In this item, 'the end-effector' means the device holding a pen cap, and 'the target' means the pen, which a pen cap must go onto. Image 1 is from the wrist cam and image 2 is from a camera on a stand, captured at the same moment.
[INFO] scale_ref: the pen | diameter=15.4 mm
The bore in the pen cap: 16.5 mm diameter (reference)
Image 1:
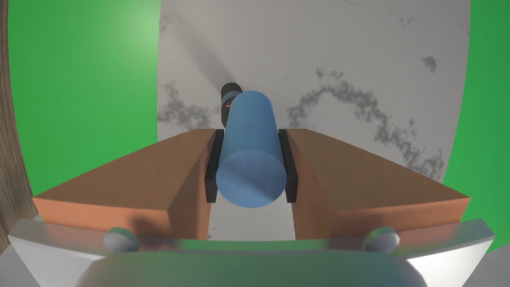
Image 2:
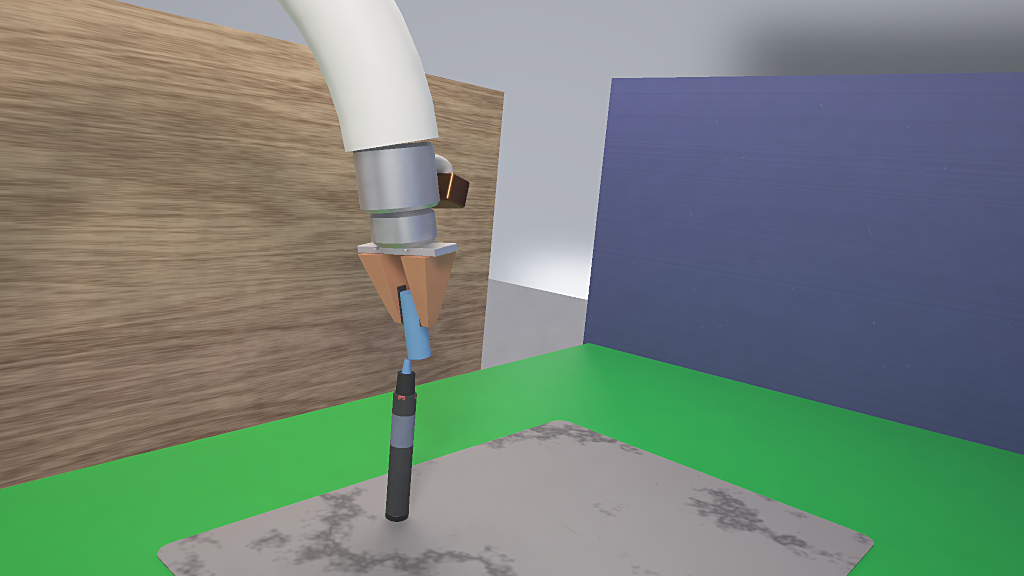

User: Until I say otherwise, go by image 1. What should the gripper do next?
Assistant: Tilt the pen cap's rear end 6° to the right and 9° toward the top of the picture, pivoting on its leading end. Shift the pen cap 3.9 mm to the left and 9.3 mm toward the bottom of the picture. Then push it straight on.
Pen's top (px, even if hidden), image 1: [242, 131]
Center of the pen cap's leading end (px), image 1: [251, 111]
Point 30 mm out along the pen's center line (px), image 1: [248, 154]
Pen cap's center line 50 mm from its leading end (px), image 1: [251, 174]
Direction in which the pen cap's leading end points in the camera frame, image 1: [0.00, -0.44, 0.90]
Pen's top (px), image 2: [407, 359]
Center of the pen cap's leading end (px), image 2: [419, 356]
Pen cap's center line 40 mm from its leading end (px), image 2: [413, 307]
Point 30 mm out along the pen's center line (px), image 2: [409, 322]
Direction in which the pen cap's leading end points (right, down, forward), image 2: [0.09, 0.97, 0.21]
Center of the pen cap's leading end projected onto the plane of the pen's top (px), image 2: [419, 358]
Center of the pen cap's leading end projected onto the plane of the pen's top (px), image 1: [250, 110]
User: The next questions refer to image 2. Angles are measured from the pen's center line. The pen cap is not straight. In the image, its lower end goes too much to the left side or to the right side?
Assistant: right
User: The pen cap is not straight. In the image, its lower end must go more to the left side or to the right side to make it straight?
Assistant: left
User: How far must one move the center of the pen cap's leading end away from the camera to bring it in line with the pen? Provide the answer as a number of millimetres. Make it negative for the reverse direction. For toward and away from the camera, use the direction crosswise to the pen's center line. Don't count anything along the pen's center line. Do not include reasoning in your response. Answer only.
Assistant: -3.8
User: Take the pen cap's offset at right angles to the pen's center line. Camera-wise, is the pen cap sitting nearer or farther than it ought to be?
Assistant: farther
